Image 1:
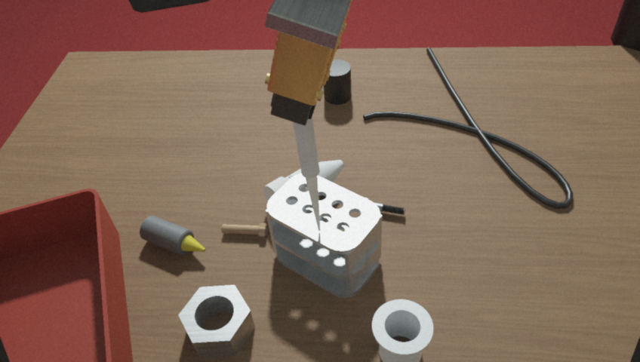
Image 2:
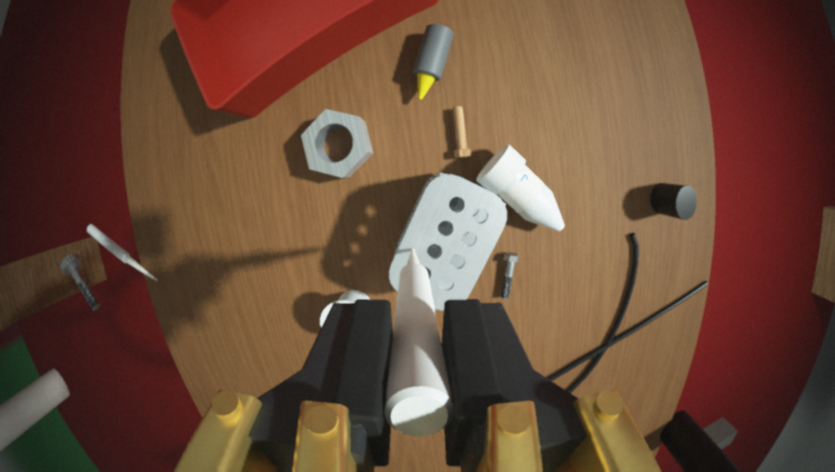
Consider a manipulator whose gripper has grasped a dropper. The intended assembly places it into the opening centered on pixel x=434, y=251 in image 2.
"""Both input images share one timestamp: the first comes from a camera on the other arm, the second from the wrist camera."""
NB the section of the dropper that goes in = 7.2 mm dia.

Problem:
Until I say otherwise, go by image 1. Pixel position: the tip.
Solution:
(319, 230)

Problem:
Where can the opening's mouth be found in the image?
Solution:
(325, 217)

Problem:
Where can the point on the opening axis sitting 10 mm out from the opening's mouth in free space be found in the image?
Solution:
(324, 207)

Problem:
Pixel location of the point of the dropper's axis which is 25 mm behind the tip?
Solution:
(315, 201)

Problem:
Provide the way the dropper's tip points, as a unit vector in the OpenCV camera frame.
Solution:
[0.10, 0.72, 0.69]

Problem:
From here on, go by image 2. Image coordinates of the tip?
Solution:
(412, 249)

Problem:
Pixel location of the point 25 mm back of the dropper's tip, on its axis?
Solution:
(413, 261)

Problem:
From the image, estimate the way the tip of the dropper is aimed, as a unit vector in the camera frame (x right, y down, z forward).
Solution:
[-0.02, -0.16, 0.99]

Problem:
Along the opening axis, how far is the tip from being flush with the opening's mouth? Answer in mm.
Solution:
1 mm

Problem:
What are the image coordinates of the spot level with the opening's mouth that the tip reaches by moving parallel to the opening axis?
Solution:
(412, 249)

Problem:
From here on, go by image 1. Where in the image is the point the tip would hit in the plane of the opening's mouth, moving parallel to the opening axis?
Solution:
(319, 231)

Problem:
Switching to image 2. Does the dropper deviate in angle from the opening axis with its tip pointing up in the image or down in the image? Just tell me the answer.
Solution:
down

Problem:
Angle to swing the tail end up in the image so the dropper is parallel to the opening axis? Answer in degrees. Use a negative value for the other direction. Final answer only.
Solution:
-3

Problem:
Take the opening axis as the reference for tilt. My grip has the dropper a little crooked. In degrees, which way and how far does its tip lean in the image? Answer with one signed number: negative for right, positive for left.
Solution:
2°

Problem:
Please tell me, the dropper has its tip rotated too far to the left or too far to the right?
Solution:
Too far to the left.

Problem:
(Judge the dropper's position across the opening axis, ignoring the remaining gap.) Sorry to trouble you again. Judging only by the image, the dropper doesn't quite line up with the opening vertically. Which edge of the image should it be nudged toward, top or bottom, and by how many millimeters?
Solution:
Bottom, 1 mm

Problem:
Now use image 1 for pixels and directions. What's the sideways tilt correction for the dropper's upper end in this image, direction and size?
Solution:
Right, 2°
